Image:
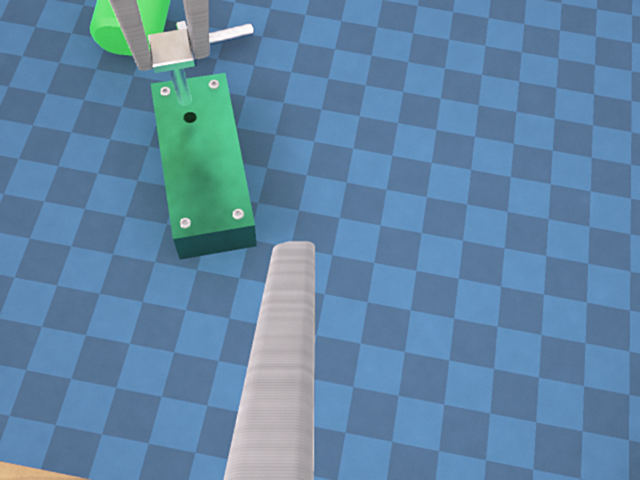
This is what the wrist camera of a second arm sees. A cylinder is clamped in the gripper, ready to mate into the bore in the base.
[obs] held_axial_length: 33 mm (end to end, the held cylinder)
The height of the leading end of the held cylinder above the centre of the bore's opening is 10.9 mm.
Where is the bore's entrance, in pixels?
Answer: (190, 117)
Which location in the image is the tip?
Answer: (185, 101)
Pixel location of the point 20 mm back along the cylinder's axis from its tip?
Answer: (176, 69)
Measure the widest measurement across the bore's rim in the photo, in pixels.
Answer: 14 px
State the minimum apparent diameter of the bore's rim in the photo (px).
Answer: 11 px
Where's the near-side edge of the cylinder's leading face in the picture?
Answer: (186, 105)
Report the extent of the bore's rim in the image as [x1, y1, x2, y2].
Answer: [183, 111, 196, 123]
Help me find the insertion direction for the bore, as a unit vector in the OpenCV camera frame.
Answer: [-0.04, 0.42, 0.91]
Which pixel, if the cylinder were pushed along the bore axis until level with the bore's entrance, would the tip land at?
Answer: (188, 117)
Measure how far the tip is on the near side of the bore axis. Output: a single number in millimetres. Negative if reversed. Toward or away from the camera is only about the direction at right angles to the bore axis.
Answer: 0
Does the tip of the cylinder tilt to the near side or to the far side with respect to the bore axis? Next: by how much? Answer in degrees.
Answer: 0°
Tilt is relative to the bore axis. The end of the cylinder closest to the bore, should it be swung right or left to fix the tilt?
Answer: It should be swung left.
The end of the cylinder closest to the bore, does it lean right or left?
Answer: It leans right.
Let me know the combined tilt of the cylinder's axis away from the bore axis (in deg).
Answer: 2°
